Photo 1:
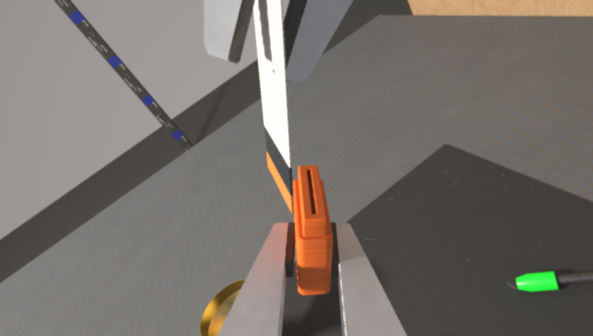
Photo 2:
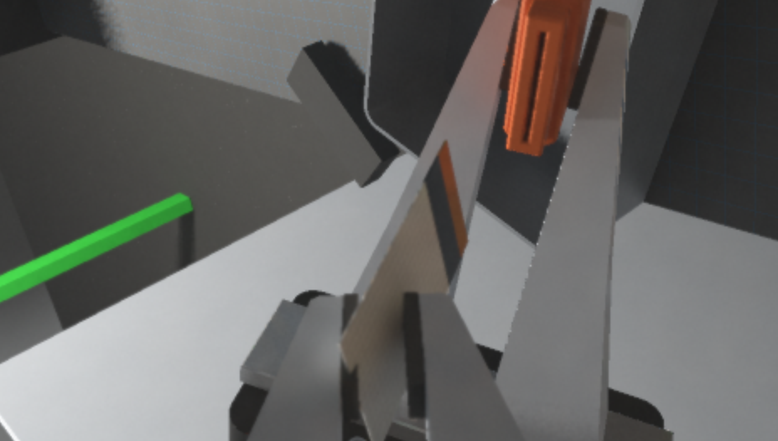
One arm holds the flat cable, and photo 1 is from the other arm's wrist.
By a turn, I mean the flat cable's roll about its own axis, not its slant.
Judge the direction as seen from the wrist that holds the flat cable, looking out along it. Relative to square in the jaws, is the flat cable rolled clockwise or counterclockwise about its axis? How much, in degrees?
counterclockwise, 12.2°
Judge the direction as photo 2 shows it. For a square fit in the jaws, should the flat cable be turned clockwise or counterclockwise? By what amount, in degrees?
clockwise, 12.2°
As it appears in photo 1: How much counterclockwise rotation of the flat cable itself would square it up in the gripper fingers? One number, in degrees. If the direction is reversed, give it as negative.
-12.2
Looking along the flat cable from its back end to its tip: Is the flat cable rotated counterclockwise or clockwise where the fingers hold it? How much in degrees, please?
counterclockwise, 12.2°
